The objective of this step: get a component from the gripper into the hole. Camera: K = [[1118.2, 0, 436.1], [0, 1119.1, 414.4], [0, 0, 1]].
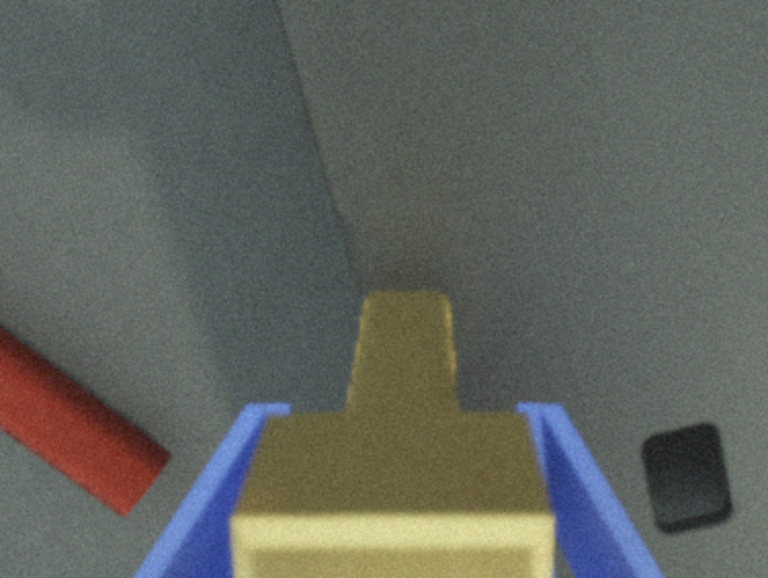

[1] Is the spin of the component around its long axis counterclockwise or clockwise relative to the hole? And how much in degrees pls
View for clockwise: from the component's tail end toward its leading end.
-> clockwise, 14.4°
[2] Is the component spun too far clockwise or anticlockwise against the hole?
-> clockwise
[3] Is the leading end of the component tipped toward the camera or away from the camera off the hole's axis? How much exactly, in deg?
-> toward, 1.9°
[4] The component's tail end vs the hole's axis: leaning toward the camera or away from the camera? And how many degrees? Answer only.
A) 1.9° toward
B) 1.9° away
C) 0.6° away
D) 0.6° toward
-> B
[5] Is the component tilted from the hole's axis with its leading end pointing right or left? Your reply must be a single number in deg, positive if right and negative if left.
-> 0.8
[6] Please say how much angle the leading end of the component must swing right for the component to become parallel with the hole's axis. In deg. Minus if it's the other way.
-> -0.8
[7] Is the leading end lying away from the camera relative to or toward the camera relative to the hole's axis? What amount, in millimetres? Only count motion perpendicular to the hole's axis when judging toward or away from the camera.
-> toward, 25.2 mm
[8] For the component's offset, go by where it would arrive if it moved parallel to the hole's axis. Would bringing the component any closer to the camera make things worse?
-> Yes
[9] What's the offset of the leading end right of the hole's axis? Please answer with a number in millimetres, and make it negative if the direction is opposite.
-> -21.8
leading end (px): (407, 348)
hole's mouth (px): (688, 480)
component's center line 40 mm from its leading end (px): (398, 561)
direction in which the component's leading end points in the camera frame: [-0.01, -0.37, 0.93]
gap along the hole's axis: 7.5 mm
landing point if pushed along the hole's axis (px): (407, 327)
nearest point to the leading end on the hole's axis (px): (705, 510)
